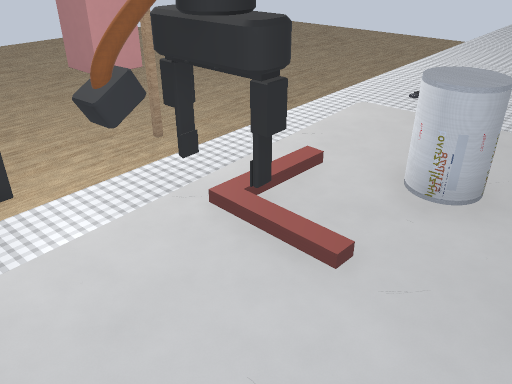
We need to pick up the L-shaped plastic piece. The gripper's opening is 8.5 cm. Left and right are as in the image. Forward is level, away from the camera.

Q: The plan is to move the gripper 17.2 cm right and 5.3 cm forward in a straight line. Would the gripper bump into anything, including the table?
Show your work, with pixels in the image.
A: Path of the gripper's tip: (222, 168) to (397, 145)
Height above the table: 3.5 cm to 3.5 cm
After 13.8 cm, a finger hits the can at (442, 82).
Answer: Yes
